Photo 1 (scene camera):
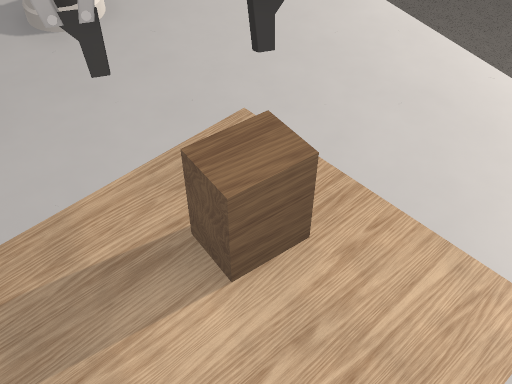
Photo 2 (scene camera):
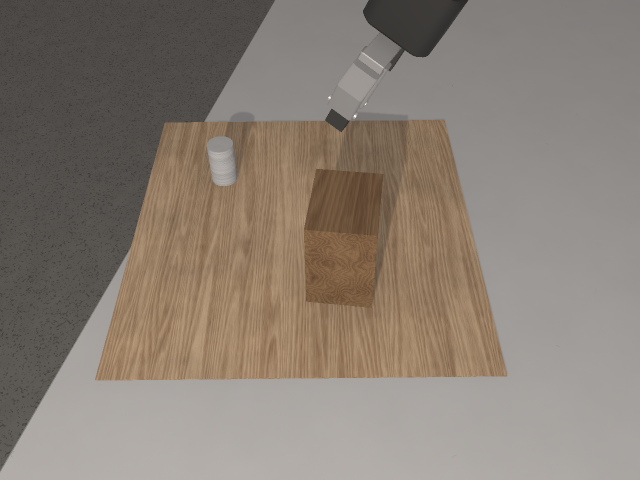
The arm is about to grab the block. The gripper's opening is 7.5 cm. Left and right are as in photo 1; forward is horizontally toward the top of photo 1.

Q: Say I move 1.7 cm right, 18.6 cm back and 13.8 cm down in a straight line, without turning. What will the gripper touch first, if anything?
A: Nothing
